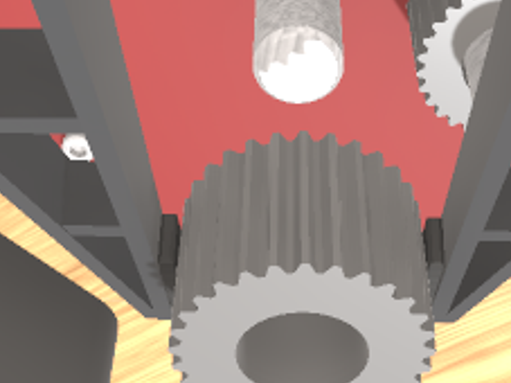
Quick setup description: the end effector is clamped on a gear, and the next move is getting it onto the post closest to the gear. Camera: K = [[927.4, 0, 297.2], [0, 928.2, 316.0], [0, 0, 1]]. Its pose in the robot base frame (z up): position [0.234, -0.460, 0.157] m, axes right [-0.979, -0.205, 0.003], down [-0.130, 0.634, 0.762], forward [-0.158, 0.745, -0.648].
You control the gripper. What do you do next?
It's lined up and straight, so guide it straight on.
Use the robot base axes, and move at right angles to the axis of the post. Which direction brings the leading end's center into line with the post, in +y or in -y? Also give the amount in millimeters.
0 mm
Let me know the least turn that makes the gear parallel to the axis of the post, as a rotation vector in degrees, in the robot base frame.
[0, 0, 0]
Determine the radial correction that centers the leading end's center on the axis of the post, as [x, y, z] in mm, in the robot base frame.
[0.2, 0.0, 0.0]
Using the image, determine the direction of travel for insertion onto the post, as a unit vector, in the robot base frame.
[0.00, 0.00, -1.00]
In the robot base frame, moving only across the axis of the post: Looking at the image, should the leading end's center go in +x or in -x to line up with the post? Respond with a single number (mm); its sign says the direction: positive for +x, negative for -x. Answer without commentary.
0
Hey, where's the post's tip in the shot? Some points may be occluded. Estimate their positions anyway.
[298, 70]
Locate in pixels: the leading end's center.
[301, 225]
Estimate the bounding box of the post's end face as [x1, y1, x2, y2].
[259, 36, 336, 101]
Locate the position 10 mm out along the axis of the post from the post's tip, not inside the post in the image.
[298, 113]
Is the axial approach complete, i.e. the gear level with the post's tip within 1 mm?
no
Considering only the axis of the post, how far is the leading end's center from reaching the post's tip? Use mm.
32 mm
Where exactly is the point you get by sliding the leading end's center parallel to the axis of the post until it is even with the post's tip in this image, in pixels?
[299, 70]
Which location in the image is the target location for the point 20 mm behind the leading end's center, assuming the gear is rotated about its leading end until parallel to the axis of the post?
[302, 354]
